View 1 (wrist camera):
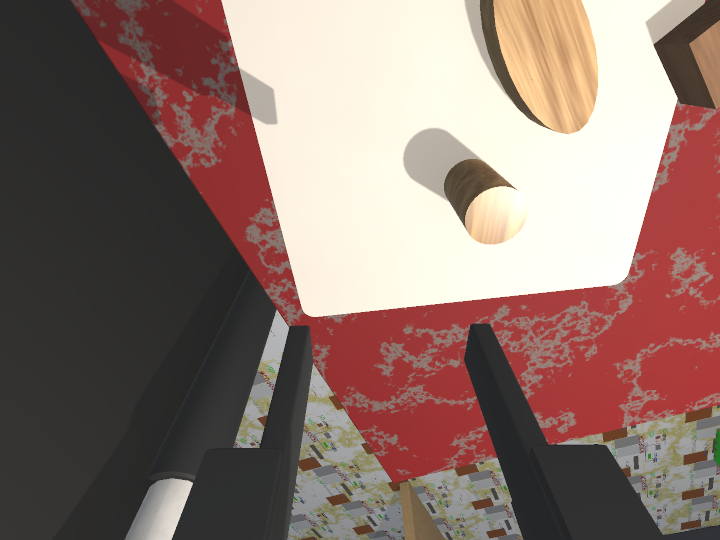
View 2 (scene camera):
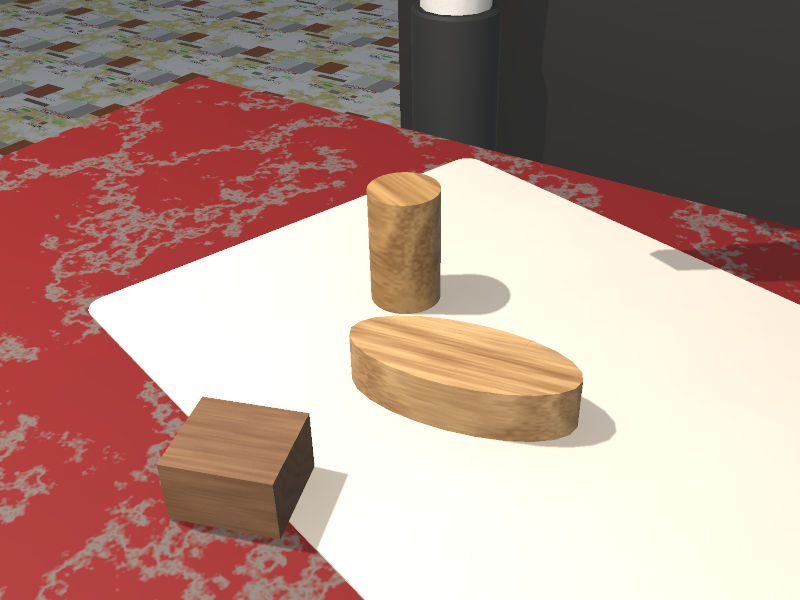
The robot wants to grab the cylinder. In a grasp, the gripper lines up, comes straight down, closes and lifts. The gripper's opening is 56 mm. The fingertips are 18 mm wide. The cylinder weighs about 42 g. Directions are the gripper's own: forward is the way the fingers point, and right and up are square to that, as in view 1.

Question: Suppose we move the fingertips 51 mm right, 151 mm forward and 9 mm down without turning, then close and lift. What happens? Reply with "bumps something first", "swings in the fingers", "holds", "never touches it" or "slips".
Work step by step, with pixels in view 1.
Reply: Open fingertips: (405, 210) and (481, 209)
Their height above the table: 16 mm
Way in: a finger hits the cylinder at (508, 226).
Answer: bumps something first

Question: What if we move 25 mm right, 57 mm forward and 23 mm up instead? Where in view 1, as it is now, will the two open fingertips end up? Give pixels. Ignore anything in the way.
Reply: (374, 219) and (494, 218)

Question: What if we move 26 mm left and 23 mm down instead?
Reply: (250, 387) and (391, 385)

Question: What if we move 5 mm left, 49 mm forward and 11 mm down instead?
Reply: (314, 291) and (427, 290)

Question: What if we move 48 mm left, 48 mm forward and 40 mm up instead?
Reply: (202, 193) and (335, 191)

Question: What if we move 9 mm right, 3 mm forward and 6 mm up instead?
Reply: (337, 322) and (491, 320)

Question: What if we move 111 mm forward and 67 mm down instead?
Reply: (336, 308) and (413, 307)

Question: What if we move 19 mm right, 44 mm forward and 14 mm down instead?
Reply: (363, 302) and (477, 300)
